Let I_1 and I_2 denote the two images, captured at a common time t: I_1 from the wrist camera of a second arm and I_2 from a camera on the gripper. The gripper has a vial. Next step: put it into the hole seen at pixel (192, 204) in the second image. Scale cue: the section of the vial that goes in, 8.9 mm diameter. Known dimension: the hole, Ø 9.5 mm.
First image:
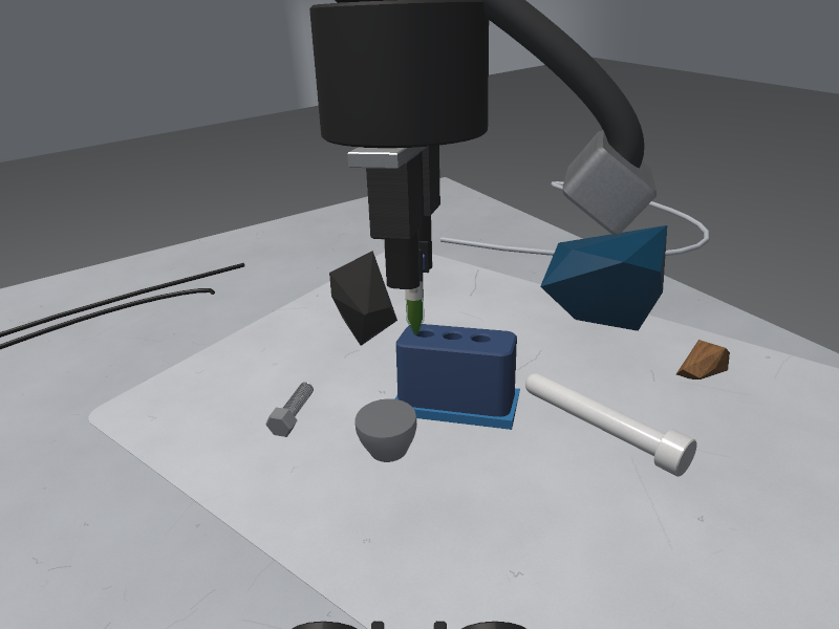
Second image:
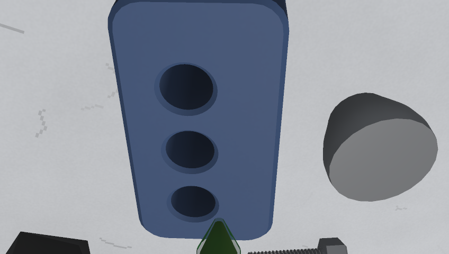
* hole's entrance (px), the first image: (425, 332)
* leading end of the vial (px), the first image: (415, 334)
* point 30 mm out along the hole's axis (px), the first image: (424, 277)
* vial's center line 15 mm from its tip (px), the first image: (414, 306)
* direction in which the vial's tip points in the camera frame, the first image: [0.03, 0.91, 0.41]
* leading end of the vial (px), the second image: (219, 221)
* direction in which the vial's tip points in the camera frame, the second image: [0.00, -0.61, 0.79]
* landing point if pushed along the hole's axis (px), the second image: (219, 216)
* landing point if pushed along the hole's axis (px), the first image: (415, 336)
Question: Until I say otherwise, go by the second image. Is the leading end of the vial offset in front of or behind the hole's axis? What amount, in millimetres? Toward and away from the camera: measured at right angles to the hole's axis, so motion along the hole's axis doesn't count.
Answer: behind, 2.8 mm
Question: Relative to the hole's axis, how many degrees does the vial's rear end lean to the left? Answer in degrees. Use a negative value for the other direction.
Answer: -2
